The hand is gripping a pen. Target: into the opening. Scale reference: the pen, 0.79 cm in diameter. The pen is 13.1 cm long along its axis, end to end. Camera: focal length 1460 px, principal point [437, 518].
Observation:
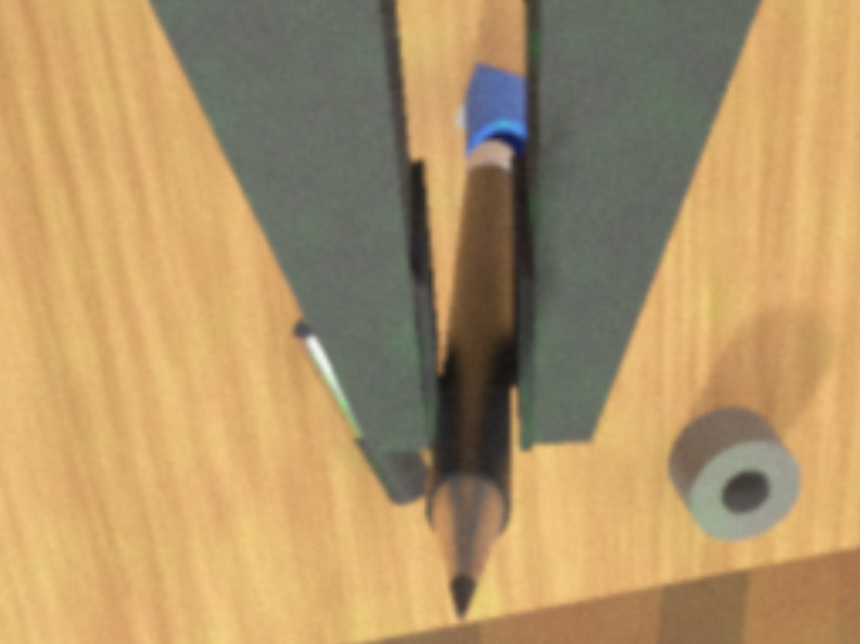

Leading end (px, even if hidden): [491, 164]
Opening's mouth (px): [503, 156]
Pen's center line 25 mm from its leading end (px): [488, 212]
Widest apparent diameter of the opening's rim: 53 px
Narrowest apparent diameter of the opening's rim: 51 px
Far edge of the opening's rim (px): [505, 182]
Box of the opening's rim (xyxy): [476, 130, 529, 182]
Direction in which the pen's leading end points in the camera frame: [0.05, -0.49, 0.87]
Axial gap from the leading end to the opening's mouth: 4 mm
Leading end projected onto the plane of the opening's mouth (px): [490, 157]
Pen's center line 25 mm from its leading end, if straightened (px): [496, 214]
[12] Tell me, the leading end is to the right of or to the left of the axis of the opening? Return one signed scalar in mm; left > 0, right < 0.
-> 2
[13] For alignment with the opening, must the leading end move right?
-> Yes
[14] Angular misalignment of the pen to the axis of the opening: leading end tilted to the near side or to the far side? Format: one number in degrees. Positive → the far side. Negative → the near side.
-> 0.9
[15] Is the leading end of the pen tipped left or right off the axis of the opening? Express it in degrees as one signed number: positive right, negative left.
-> 2.5
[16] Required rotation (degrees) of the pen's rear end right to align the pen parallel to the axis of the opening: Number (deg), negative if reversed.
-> 2.5
